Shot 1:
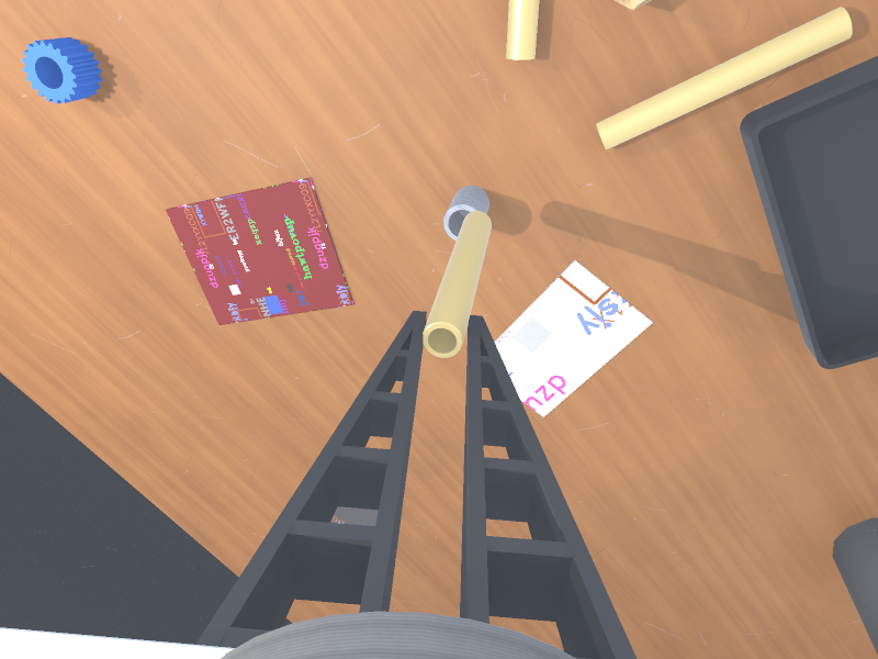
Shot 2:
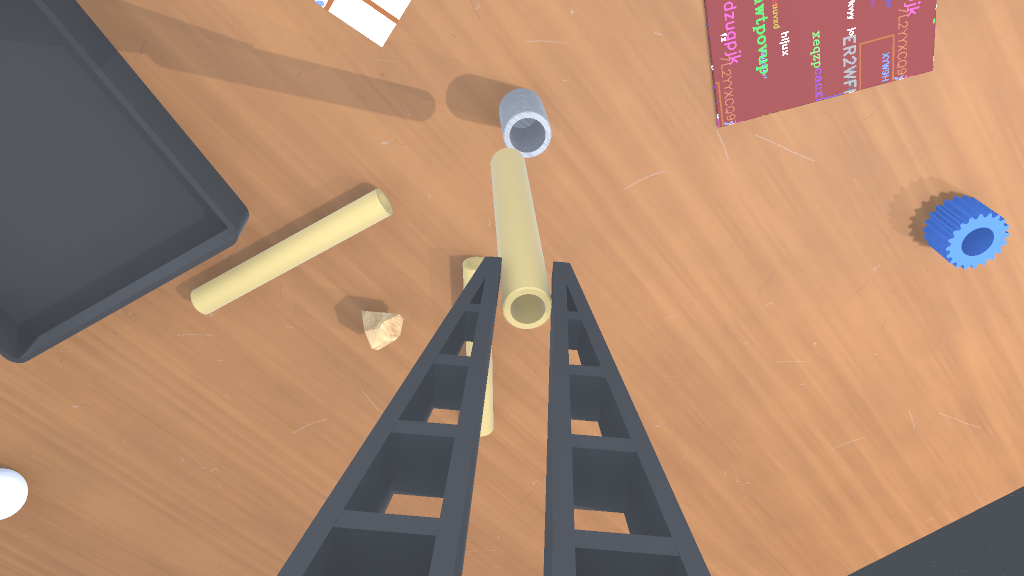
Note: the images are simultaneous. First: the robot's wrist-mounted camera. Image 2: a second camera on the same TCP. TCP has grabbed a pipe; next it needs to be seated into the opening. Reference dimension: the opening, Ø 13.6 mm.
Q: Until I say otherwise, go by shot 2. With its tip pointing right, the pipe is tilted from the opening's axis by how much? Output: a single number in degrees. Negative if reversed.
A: 0.7
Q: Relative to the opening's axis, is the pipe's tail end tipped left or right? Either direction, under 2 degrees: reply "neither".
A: neither
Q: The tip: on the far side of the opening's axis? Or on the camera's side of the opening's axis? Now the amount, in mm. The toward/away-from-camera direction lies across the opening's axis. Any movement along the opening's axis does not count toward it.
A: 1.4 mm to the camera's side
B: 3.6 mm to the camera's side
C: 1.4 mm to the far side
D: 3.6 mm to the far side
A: D
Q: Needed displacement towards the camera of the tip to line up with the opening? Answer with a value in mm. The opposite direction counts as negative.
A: 3.6
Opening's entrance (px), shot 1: (462, 224)
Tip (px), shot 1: (477, 224)
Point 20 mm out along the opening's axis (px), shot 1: (456, 239)
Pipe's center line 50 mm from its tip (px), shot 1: (462, 273)
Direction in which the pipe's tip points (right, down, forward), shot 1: [0.17, -0.51, 0.85]
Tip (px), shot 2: (507, 164)
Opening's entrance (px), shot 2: (527, 135)
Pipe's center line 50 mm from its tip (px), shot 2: (516, 224)
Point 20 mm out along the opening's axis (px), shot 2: (532, 154)
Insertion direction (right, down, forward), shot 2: [-0.07, -0.52, 0.85]
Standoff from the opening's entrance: 14.5 mm
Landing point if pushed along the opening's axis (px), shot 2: (505, 149)
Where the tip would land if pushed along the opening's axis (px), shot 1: (481, 213)
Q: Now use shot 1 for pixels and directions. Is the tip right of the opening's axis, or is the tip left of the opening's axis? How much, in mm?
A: Right, 6.2 mm
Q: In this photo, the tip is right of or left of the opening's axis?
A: Right
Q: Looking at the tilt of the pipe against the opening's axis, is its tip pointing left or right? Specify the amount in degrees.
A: Left, 1.0 degrees
